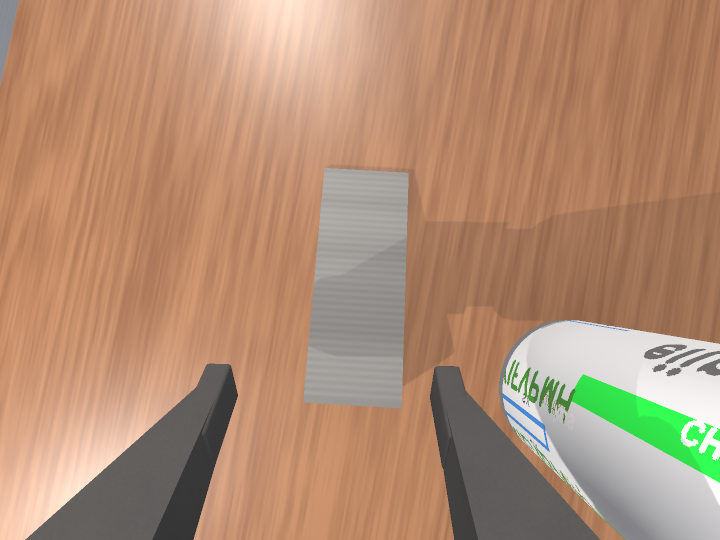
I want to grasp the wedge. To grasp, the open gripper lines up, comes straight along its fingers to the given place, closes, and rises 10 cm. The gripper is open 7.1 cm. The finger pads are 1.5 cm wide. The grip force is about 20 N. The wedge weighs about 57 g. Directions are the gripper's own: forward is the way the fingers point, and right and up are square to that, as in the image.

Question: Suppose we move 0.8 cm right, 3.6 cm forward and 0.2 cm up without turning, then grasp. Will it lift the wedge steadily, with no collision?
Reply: Yes.

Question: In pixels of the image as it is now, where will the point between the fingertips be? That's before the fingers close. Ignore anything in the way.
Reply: [357, 313]

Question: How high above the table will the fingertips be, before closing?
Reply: 1.8 cm

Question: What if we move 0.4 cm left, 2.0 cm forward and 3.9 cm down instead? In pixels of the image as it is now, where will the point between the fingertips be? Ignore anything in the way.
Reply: [328, 406]

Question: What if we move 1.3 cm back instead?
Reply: [330, 412]
